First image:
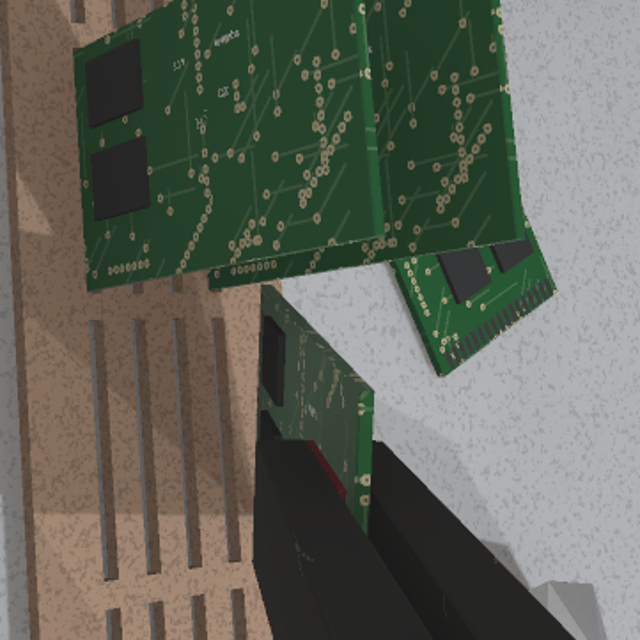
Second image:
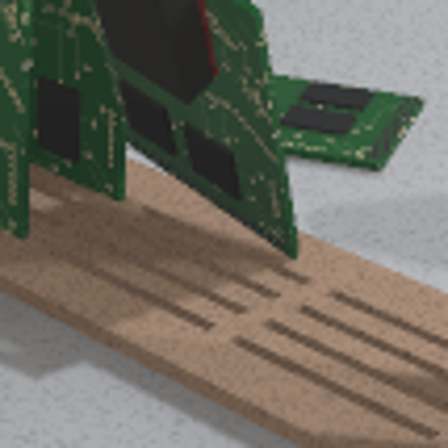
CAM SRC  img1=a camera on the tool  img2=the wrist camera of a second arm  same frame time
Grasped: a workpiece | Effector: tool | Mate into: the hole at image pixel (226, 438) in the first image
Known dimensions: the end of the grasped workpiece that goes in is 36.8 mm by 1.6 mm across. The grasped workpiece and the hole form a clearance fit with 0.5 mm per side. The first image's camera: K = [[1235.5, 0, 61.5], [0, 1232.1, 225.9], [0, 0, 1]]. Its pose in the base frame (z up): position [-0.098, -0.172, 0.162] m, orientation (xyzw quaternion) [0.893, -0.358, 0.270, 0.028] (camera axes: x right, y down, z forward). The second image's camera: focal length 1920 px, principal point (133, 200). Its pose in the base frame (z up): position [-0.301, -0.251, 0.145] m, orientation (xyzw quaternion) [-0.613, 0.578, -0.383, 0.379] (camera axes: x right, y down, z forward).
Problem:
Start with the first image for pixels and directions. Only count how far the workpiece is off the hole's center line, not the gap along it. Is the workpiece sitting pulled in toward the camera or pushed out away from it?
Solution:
Pushed out away from the camera, 3.3 mm.

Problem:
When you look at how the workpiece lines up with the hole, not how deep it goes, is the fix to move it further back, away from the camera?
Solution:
No

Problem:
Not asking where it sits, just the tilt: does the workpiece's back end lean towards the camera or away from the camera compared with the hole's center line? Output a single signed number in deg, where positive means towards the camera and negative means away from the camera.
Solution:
31

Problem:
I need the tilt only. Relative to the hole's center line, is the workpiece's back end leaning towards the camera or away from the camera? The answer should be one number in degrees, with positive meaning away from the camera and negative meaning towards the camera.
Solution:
-31

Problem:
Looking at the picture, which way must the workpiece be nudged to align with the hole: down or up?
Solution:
Down

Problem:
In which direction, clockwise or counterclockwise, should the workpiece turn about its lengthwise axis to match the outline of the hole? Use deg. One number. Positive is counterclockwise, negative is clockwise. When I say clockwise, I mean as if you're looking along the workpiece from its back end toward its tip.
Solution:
0

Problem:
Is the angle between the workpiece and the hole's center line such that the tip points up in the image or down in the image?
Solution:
up

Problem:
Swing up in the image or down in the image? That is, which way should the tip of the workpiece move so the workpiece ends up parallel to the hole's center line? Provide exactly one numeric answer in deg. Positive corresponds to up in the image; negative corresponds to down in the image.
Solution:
-16
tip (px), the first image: (262, 401)
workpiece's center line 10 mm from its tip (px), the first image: (272, 419)
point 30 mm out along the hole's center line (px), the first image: (362, 438)
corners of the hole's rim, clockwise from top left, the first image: (210, 317), (223, 317), (241, 561), (228, 563)
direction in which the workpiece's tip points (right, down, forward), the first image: [0.01, -0.12, 0.99]
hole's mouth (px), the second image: (221, 243)
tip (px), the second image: (213, 199)
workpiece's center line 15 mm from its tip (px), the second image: (202, 150)
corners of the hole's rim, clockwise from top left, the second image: (134, 209), (145, 205), (314, 280), (303, 285)
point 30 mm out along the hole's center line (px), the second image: (230, 74)
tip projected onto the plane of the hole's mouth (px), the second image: (211, 226)
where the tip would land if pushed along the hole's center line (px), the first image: (241, 402)
